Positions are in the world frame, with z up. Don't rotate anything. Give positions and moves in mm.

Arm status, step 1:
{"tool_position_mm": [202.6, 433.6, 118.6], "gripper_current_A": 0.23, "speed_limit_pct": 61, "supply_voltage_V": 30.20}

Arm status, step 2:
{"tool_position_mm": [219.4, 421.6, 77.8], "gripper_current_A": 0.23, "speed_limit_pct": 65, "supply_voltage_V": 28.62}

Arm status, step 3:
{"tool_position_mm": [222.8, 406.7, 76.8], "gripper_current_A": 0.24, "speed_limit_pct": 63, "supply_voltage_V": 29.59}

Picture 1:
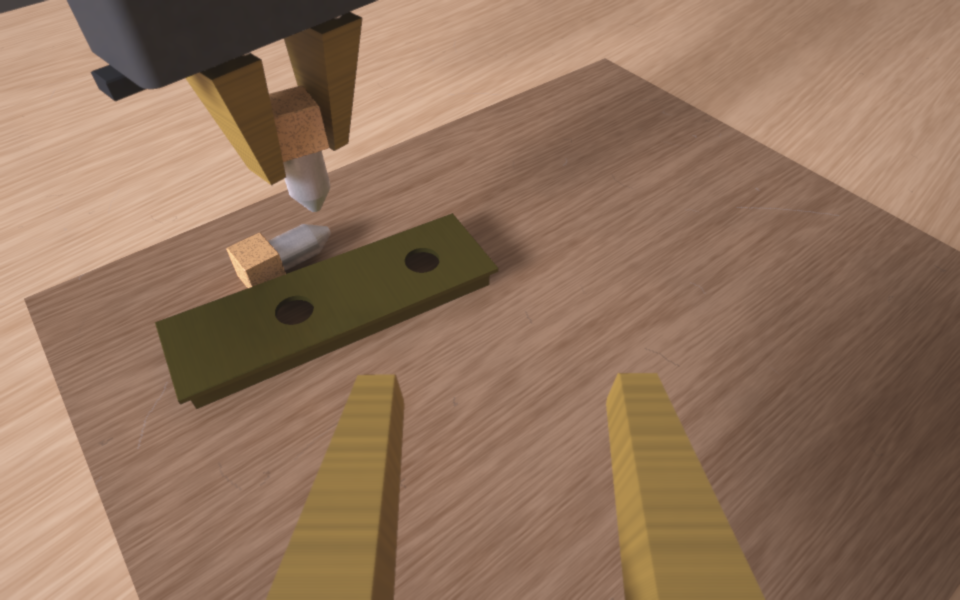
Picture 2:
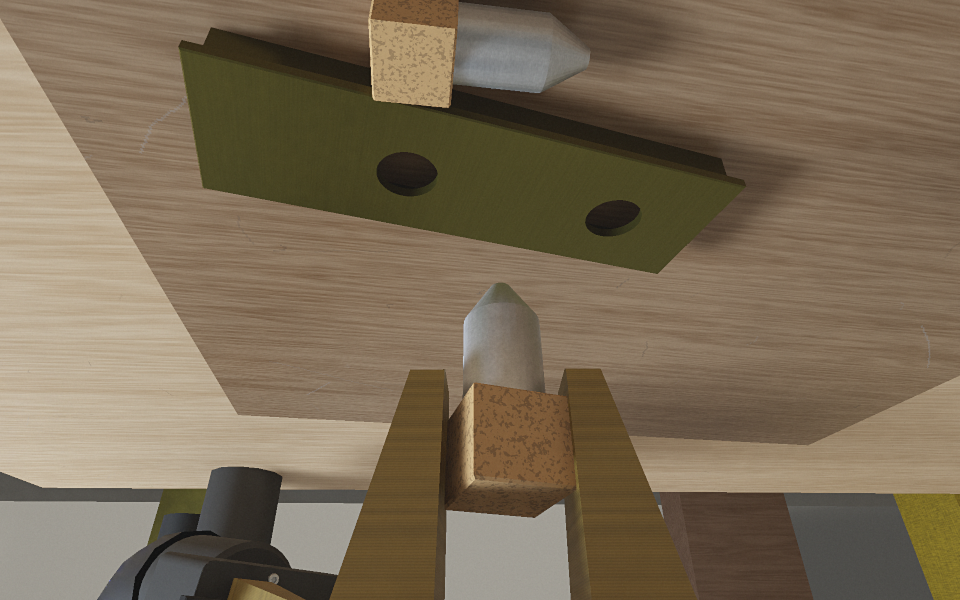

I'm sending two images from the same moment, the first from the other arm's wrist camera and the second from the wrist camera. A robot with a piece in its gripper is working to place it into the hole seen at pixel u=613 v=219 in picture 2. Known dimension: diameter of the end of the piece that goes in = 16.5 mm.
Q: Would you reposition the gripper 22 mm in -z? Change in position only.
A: [0.0, 0.0, -22.0]

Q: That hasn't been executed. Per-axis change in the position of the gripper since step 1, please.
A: [20.2, -26.9, -41.8]

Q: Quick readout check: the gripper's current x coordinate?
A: 222.8 mm

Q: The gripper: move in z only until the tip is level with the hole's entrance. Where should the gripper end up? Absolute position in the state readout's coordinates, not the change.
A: [222.8, 406.7, 36.5]
